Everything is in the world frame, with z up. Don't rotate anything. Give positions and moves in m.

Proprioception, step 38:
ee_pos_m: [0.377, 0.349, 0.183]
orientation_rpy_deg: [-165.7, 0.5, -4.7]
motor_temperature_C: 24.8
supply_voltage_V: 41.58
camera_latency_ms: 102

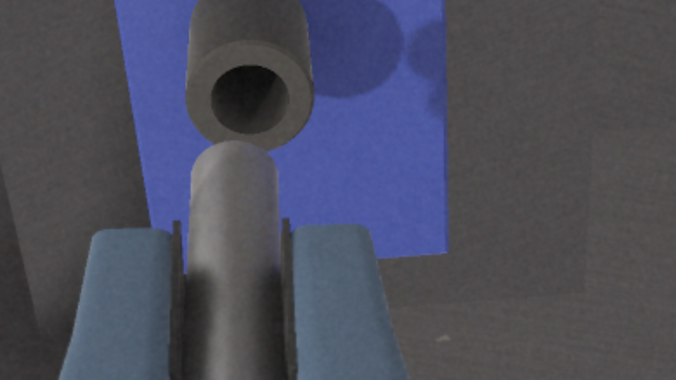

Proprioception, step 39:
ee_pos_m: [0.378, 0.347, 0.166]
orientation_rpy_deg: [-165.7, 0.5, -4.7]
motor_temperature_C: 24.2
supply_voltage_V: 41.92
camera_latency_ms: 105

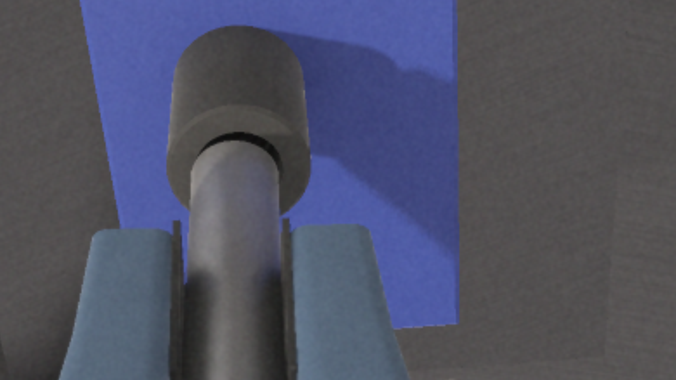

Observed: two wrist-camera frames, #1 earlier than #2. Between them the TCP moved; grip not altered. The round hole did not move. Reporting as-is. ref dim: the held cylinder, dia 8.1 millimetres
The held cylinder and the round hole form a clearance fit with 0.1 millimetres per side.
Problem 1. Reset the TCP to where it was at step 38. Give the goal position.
[0.377, 0.349, 0.183]

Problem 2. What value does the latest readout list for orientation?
[-165.7, 0.5, -4.7]
